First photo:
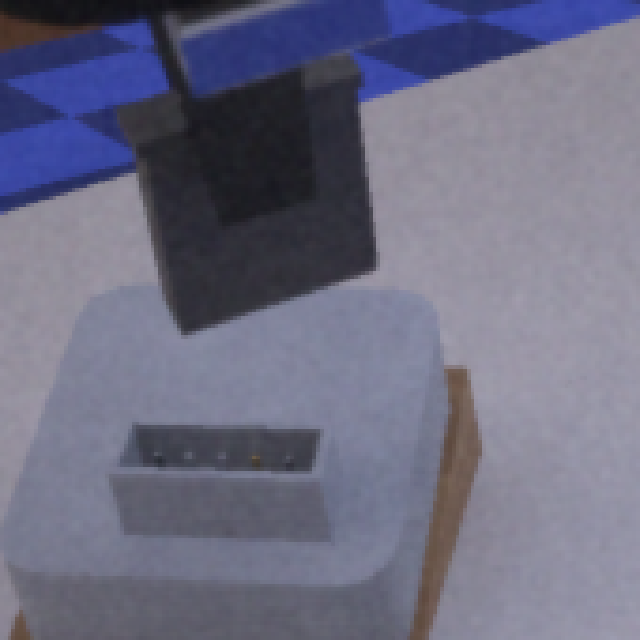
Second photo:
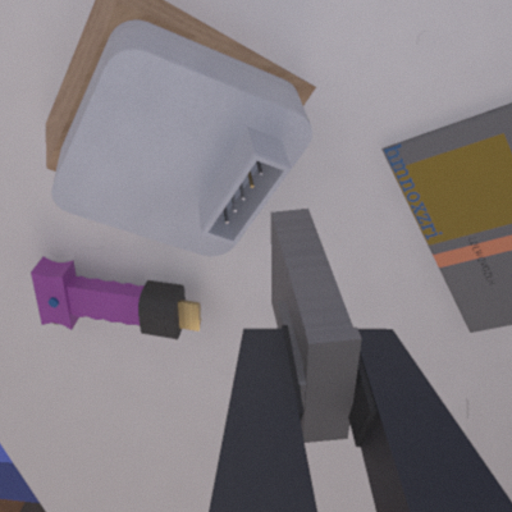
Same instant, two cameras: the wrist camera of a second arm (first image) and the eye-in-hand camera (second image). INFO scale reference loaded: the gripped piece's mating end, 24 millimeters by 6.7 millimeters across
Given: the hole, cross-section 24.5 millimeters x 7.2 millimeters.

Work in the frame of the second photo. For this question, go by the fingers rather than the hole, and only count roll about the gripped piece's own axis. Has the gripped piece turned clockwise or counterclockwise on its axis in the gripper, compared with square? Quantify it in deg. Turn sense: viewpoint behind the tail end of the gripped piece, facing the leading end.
counterclockwise, 6°

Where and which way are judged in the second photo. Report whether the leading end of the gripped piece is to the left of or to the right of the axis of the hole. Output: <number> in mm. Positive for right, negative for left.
6.5

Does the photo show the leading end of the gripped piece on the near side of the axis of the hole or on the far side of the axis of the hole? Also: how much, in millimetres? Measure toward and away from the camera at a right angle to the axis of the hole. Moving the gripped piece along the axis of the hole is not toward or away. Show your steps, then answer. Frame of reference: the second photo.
The second photo: leading end at (288, 256), hole at (244, 203)
The first photo: leading end at (272, 286), hole at (220, 448)
Let g be the gap along the axis, d the offset away from the second photo's camera, and s the offset to the right in the second photo
s ≈ 6.5 mm
In the second photo it looks 11.5 mm out along the axis: 0.67 g + 0.74 d - 0.03 s = 11.5
In the first photo it looks 16.5 mm out along the axis: 0.71 g - 0.22 d - 0.67 s = 16.5
Solving: g = 26.8 mm, d = -8.4 mm
=> near side, 8.4 mm

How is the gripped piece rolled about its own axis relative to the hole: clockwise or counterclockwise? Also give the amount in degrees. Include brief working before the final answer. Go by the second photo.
Across its leading end, its midline runs from (270, 258) to (305, 255)
Matched to the hole, that would run from (273, 251) to (303, 261)
So it's rolled about 31° counterclockwise
=> counterclockwise, 31°

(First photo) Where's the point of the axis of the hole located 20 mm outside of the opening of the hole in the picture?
(192, 330)

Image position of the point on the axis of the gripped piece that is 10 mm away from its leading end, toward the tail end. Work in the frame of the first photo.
(261, 221)

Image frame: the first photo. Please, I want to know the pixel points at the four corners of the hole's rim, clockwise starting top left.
(132, 424), (322, 429), (312, 472), (118, 466)

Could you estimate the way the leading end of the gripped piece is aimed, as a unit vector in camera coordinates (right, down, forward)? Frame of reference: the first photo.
[0.10, 0.74, 0.67]

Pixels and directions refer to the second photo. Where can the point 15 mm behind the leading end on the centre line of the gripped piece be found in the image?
(307, 321)

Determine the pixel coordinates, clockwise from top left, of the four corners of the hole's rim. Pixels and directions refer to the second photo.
(256, 160), (284, 170), (233, 241), (207, 232)

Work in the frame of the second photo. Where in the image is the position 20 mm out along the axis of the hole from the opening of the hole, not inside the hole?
(256, 265)

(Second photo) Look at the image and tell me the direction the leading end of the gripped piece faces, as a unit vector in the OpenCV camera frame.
[-0.04, -0.55, 0.83]

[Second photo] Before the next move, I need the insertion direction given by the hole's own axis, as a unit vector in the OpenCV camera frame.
[-0.02, -0.57, 0.82]

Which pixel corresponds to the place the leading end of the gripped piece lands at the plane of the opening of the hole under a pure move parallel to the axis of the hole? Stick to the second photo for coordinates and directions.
(265, 170)

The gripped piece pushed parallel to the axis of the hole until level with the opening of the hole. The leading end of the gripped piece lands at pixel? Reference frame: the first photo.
(304, 448)

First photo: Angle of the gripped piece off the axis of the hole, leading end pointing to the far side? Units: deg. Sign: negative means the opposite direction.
1

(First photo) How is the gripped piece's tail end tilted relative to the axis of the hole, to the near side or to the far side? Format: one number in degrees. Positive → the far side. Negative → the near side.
-1
